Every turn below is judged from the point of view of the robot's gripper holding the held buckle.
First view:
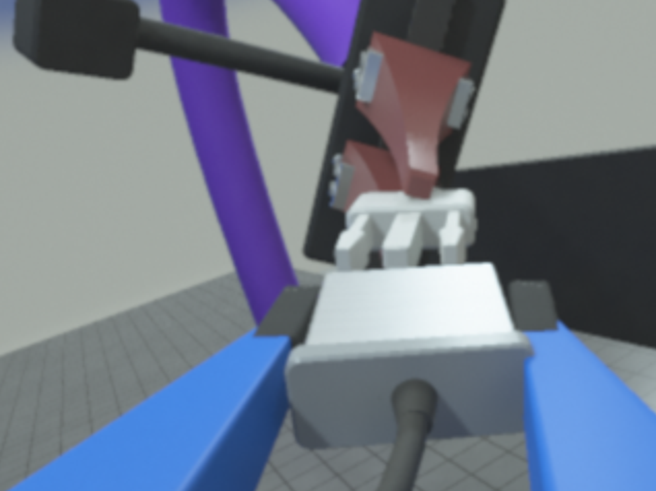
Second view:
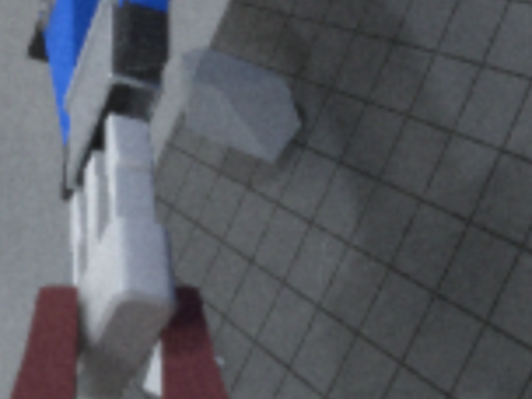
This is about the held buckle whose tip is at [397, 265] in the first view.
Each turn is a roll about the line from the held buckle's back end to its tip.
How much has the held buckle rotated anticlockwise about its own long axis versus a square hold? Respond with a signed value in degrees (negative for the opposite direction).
-19.4
